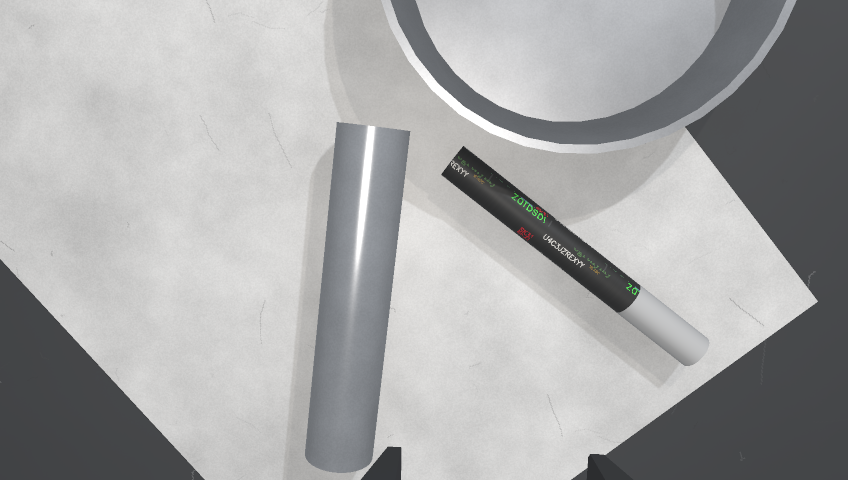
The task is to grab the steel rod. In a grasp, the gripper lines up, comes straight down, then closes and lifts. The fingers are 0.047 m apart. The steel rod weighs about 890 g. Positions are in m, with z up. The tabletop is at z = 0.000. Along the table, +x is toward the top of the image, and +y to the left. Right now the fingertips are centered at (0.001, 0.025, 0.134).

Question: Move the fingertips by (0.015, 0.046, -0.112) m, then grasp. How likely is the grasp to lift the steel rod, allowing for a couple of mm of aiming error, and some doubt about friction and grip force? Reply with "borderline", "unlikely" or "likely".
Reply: unlikely

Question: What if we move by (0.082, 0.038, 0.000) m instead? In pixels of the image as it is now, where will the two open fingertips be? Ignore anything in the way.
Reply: (237, 150) and (435, 155)
